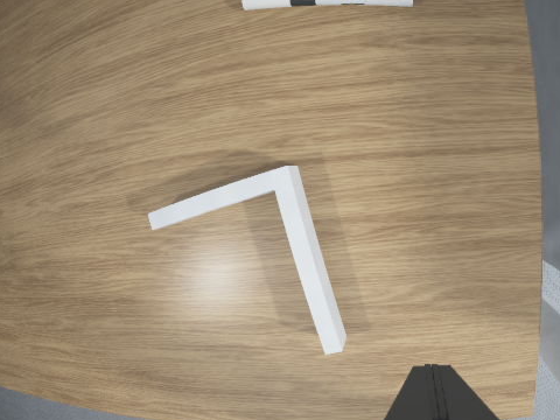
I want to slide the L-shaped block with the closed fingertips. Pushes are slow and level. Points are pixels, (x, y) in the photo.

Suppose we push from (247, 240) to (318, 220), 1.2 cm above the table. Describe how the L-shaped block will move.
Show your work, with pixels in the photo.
In the photo, it goes mostly right.
The center of mass is at (265, 233).
The push's line passes through the center of mass.
Pushing right, through the center of mass, slides it with almost no turn.
Answer: It slides along with almost no turn.
